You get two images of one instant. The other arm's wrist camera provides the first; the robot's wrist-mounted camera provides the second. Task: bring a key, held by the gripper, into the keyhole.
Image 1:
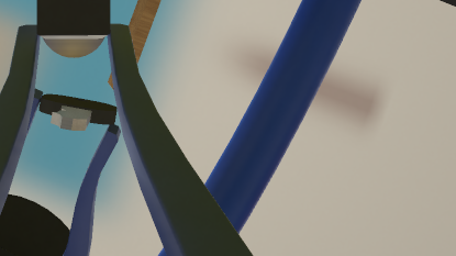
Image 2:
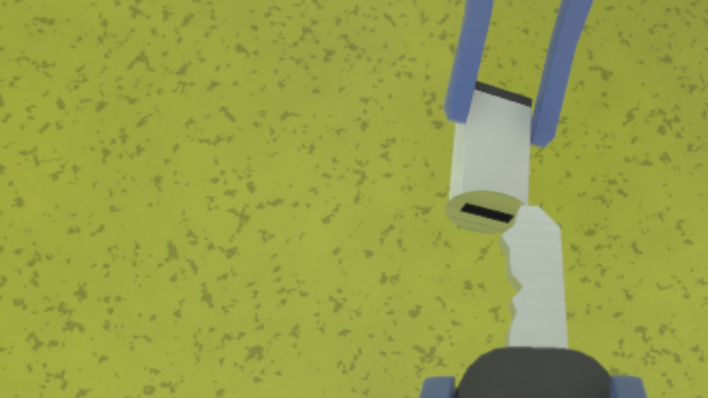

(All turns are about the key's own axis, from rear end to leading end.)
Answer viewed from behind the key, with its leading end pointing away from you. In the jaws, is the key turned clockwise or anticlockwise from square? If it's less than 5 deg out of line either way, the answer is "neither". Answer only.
Clockwise
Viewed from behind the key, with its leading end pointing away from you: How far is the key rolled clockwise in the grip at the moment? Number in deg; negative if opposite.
14
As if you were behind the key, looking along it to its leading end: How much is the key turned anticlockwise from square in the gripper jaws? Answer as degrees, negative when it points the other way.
-14
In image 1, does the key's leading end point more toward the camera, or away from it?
Toward
